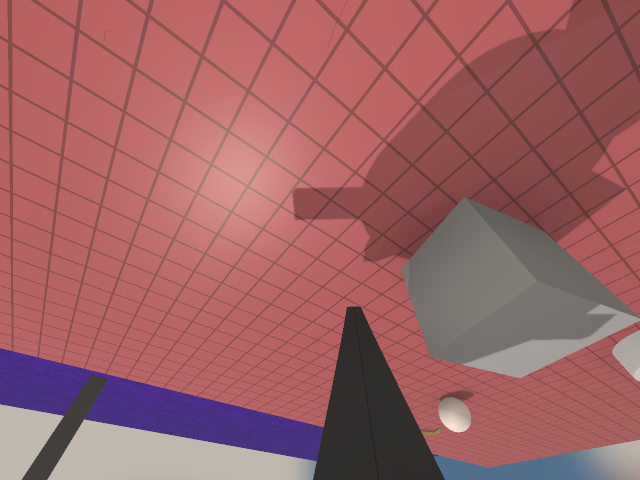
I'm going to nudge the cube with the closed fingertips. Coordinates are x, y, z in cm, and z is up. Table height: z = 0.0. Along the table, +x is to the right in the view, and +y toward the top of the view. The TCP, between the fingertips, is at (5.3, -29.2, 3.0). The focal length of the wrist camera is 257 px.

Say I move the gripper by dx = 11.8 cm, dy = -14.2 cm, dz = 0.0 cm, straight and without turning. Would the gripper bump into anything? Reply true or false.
false

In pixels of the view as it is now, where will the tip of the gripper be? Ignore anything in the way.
(476, 411)

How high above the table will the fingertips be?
3.0 cm

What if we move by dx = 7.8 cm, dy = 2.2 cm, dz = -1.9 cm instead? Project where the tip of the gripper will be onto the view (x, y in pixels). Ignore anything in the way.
(502, 256)

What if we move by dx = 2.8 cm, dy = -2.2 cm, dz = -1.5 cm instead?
(393, 313)

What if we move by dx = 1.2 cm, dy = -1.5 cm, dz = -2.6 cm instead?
(366, 291)
